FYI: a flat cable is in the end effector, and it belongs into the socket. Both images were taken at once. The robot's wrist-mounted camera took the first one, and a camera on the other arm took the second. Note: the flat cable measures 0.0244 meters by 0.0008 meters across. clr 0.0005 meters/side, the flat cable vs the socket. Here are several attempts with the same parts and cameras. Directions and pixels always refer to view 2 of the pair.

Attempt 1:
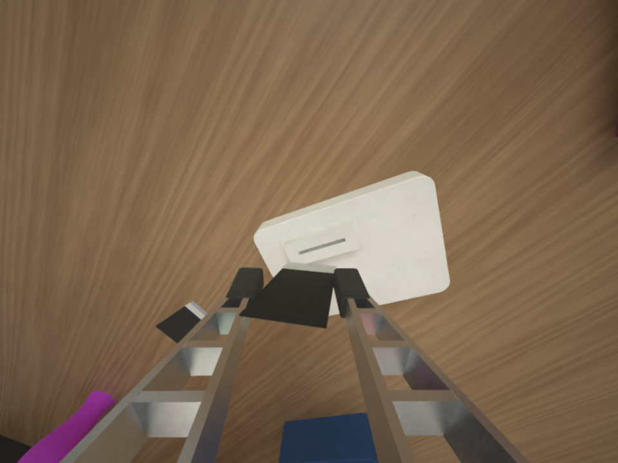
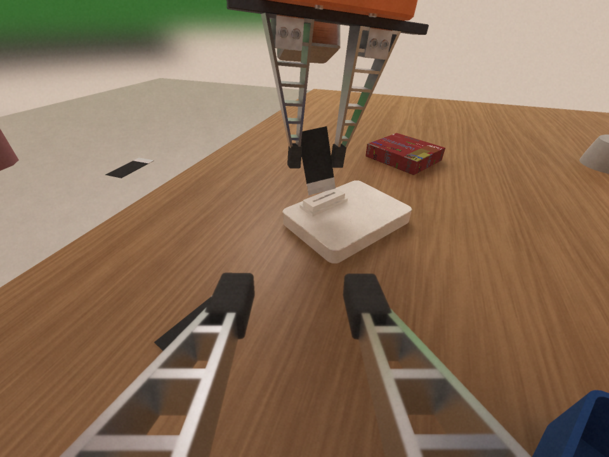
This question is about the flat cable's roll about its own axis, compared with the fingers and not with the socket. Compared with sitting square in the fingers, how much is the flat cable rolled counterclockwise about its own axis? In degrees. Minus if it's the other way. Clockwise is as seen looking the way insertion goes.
-1

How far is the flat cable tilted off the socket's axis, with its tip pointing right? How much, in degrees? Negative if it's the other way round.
11

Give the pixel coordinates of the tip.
(322, 191)

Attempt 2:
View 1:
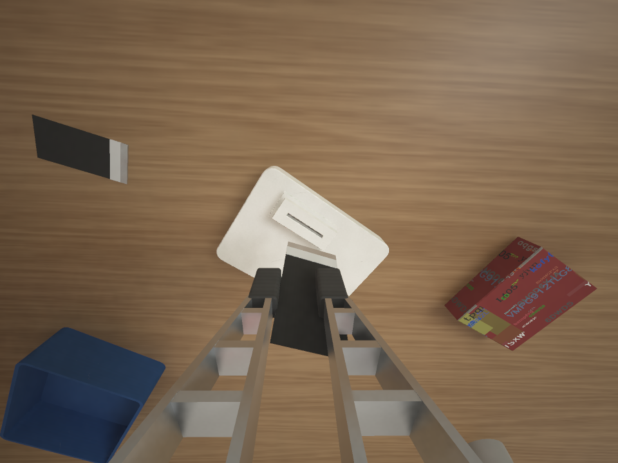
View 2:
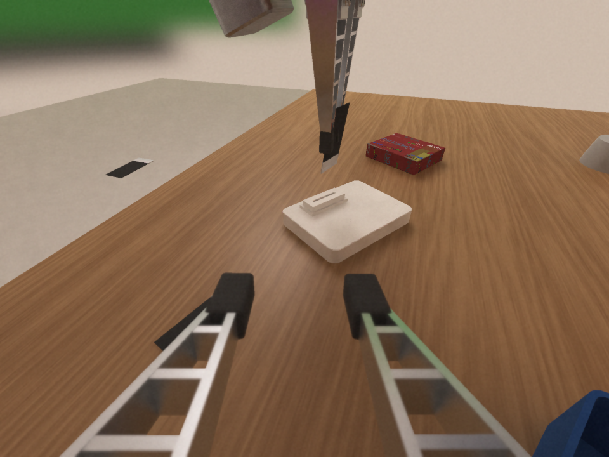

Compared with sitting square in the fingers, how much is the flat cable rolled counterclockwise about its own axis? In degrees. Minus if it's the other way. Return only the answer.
-17

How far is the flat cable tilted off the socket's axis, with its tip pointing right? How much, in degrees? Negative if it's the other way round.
-7

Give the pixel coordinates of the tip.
(328, 168)

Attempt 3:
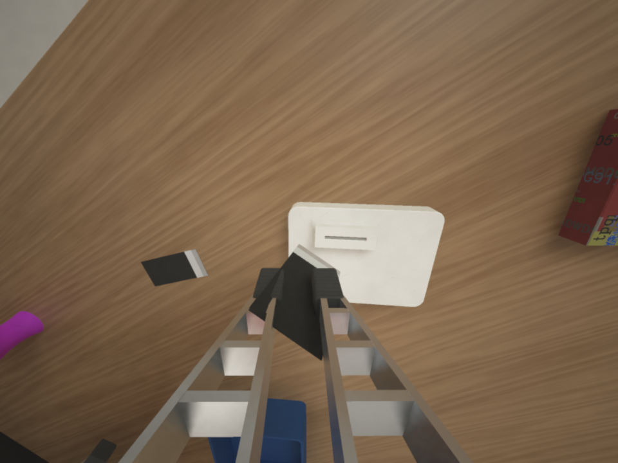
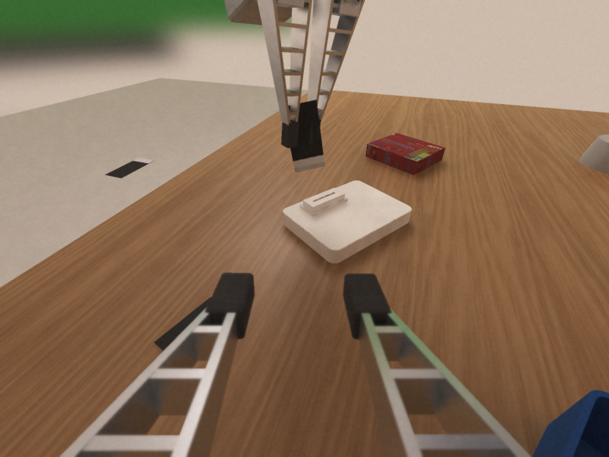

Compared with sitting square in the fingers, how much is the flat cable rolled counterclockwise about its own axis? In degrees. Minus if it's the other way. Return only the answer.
-30

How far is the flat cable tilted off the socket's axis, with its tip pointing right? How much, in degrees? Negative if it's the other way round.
9

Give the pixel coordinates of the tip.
(310, 169)

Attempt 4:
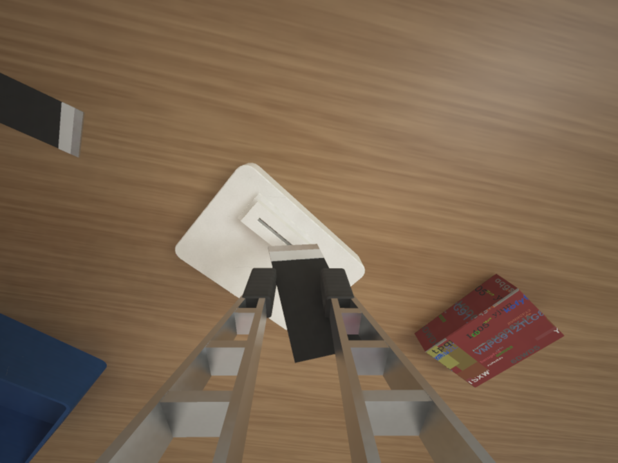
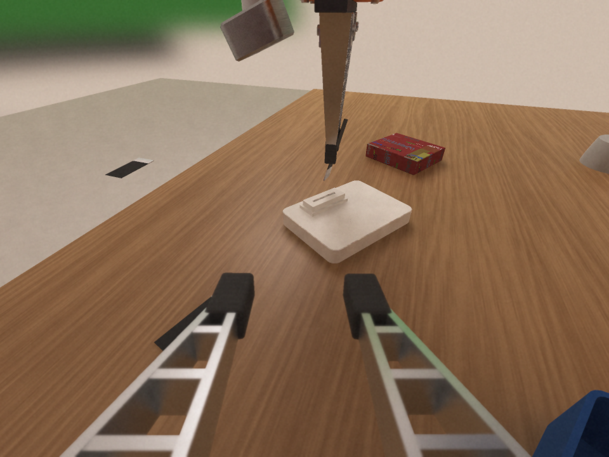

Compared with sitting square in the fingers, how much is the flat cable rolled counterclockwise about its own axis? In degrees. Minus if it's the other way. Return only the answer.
-9

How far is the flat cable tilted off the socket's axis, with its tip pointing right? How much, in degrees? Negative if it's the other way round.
-15

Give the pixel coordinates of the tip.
(326, 178)

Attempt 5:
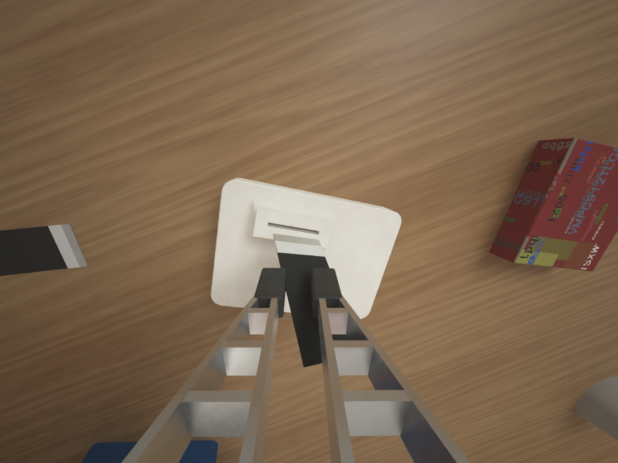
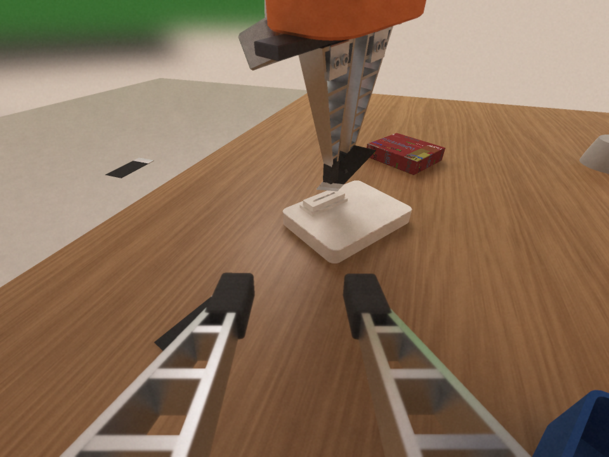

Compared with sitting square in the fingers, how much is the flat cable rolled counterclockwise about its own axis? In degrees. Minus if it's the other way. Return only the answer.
-28

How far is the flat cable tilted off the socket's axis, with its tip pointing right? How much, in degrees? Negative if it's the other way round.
-32

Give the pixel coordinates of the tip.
(327, 190)

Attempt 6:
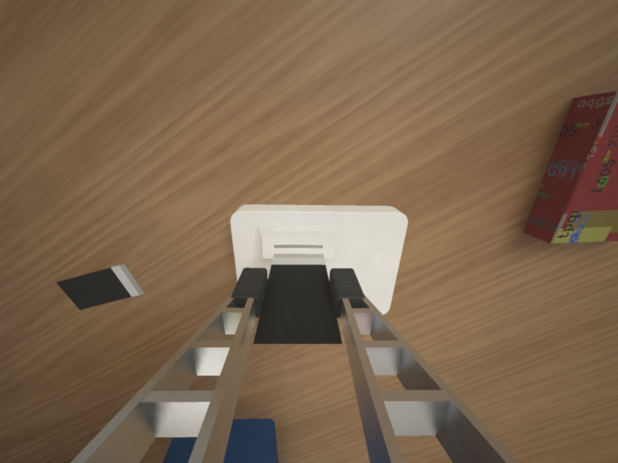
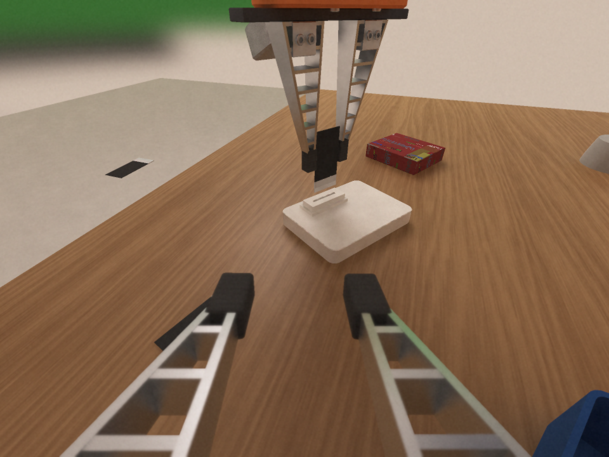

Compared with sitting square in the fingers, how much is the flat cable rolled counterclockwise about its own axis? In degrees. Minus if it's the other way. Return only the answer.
0

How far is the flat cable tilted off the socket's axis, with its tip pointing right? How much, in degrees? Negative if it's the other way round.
0

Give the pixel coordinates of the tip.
(325, 188)
